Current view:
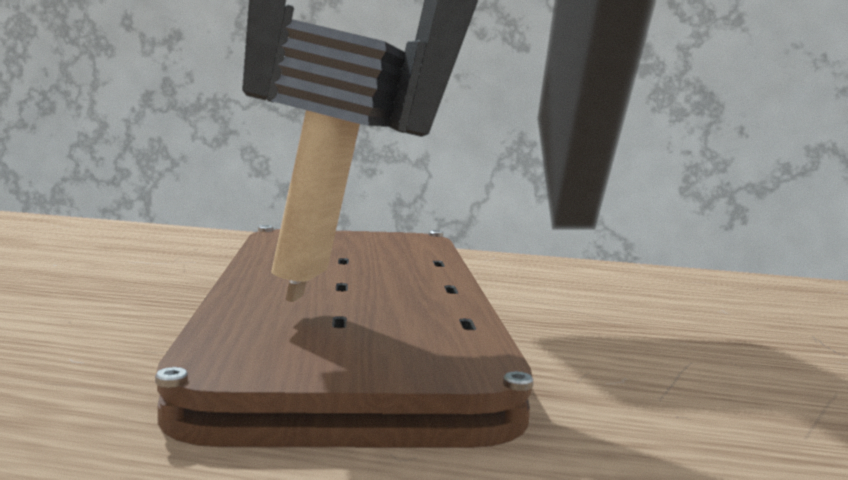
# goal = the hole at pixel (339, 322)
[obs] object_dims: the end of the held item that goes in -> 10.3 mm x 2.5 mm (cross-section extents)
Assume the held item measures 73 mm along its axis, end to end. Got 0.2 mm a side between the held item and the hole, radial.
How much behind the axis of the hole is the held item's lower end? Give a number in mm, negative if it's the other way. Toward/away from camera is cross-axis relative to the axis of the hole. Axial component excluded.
3.2

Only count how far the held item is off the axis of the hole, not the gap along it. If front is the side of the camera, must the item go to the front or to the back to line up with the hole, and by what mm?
To the front, 3.2 mm.

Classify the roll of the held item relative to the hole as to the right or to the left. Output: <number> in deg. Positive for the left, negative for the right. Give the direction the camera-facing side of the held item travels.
16

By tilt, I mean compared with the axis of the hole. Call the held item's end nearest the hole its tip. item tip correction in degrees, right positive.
11

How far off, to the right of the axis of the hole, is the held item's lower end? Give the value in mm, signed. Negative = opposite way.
-12.6

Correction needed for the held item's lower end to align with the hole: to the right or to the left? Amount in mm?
right, 12.6 mm

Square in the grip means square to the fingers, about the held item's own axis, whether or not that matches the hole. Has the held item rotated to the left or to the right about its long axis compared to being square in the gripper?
left
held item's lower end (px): [294, 297]
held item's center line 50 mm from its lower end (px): [333, 122]
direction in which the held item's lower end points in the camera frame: [-0.24, 0.96, 0.17]
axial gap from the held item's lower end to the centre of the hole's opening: 6.0 mm
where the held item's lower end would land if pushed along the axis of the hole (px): [294, 318]
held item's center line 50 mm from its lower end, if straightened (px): [297, 117]
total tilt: 11 degrees
